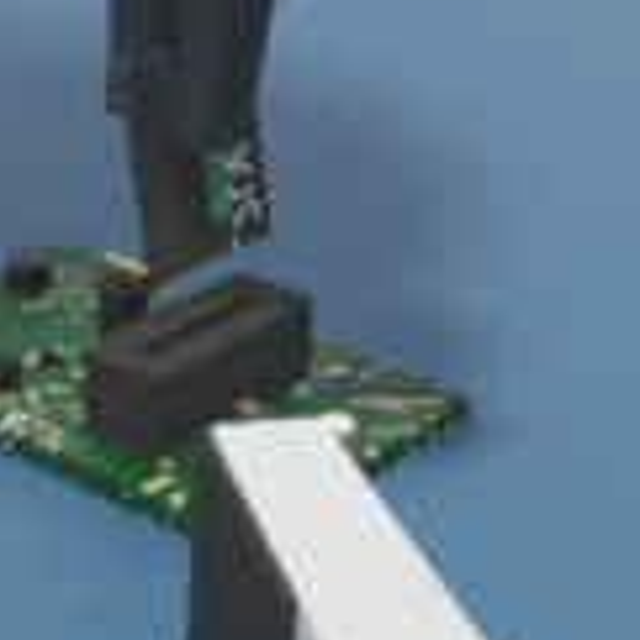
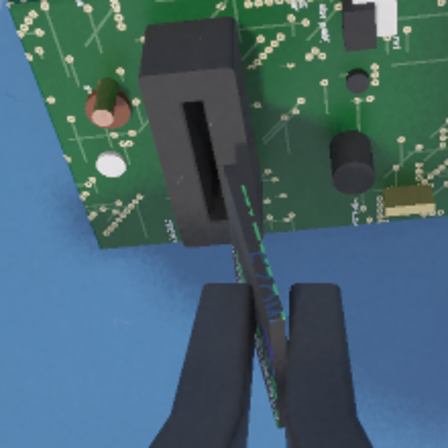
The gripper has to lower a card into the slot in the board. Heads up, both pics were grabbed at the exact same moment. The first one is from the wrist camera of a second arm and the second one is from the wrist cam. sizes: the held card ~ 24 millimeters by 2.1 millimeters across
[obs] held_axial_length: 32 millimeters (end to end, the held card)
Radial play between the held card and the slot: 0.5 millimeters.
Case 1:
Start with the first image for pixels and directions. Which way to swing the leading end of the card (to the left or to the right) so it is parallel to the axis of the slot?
Left

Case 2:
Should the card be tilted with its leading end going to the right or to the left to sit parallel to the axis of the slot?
Left

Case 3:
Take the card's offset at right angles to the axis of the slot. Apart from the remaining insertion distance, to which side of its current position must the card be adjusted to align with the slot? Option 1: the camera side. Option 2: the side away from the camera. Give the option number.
1

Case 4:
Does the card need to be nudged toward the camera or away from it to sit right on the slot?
Toward it

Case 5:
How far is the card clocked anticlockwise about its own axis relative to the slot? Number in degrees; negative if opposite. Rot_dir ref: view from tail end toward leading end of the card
-4

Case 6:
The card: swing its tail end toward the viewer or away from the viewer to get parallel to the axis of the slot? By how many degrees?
Toward, 7°

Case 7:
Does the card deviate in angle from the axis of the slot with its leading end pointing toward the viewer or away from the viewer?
Toward
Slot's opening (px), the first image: (200, 323)
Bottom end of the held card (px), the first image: (210, 259)
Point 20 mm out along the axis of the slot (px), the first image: (205, 195)
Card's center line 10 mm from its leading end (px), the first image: (201, 194)
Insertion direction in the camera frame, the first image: [0.02, 0.86, 0.51]
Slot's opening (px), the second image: (206, 166)
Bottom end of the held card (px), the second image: (235, 222)
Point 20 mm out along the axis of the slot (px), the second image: (202, 257)
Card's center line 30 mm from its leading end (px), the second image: (278, 366)
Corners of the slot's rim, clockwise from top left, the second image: (181, 104), (202, 101), (228, 221), (209, 222)
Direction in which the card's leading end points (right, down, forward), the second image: [-0.25, -0.69, 0.68]
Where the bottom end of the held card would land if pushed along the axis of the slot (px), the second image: (236, 193)
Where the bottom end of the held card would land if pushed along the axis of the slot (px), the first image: (208, 301)
